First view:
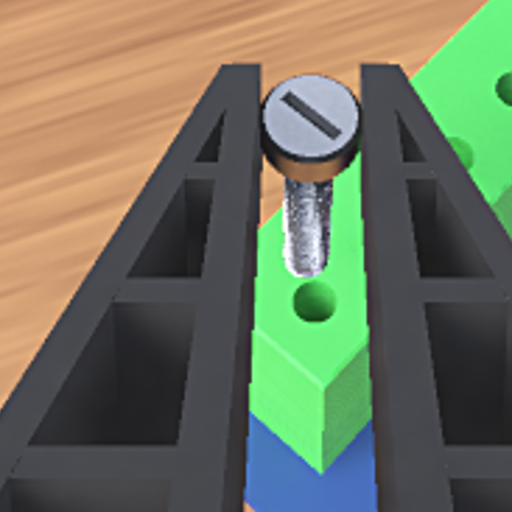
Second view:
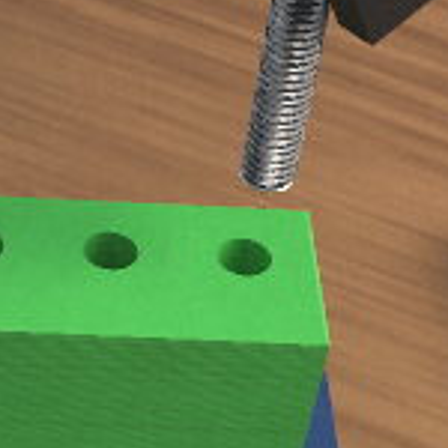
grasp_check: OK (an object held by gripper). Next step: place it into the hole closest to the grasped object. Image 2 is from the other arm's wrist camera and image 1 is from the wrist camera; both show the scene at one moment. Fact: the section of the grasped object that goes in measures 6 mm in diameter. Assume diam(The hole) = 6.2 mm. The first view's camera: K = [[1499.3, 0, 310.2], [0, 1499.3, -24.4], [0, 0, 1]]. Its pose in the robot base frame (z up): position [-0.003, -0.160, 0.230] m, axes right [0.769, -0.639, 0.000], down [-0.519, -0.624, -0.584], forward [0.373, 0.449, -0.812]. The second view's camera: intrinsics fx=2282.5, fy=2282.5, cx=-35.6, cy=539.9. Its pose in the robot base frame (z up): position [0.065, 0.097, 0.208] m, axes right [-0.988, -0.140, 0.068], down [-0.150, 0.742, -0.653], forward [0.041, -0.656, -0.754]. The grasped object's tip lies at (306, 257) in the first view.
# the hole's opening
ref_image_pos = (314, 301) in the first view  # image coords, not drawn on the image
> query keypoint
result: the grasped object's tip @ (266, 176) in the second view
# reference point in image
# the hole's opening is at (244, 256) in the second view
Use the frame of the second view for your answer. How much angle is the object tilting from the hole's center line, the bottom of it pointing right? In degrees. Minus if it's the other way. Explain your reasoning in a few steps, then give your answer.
Bottom at (266, 176)
20 mm back along its center line: (297, 20)
If it were straight, that would be at (300, 22)
The difference has a component of 3.0 px left
At about 10.05 px/mm, that's 3.0 / 10.05 = 0.3 mm
Its back end leans asin(0.3 / 20) = 1° that way, so its bottom points right
=> 1

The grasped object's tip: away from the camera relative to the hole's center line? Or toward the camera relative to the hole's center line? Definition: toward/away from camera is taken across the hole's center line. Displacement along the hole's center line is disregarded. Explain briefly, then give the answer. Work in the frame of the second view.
The second view: bottom at (266, 176), hole at (244, 256)
The first view: bottom at (306, 257), hole at (314, 301)
Let g be the gap along the axis, d the offset away from the second view's camera, and s the offset to the right in the second view
s ≈ 0.6 mm
In the second view it looks 8.7 mm out along the axis: 0.76 g + 0.65 d = 8.7
In the first view it looks 5.5 mm out along the axis: 0.4 g - 0.75 d - 0.53 s = 5.5
Solving: g = 12.4 mm, d = -1.1 mm
=> toward

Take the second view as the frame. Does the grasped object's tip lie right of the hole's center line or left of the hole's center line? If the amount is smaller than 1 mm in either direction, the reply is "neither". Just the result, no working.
neither
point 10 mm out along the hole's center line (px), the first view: (314, 270)
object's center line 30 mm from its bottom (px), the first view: (310, 142)
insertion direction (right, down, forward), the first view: [0.00, 0.58, 0.81]
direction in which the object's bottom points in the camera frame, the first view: [-0.02, 0.59, 0.81]
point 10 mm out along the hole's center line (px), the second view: (258, 187)
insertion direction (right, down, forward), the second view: [-0.07, 0.65, 0.75]
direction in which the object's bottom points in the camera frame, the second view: [-0.06, 0.66, 0.75]
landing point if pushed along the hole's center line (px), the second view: (247, 264)
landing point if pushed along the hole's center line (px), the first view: (306, 297)
